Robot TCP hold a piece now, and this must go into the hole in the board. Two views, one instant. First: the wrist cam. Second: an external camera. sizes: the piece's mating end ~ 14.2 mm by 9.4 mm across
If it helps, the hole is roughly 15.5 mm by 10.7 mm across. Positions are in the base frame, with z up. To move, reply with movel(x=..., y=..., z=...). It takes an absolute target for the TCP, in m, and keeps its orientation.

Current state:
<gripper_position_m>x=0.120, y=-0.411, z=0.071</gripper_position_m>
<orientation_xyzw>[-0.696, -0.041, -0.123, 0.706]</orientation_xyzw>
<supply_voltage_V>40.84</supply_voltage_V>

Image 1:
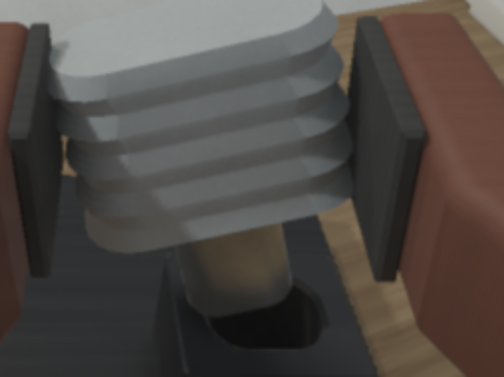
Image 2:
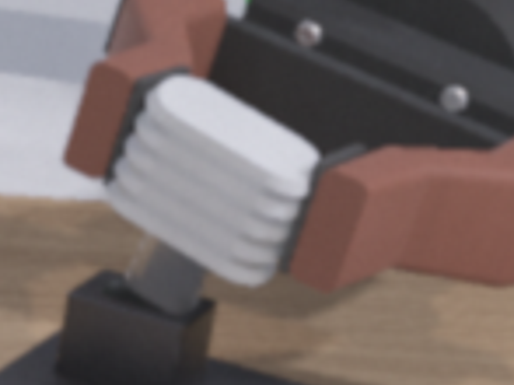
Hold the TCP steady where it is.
movel(x=0.120, y=-0.411, z=0.071)
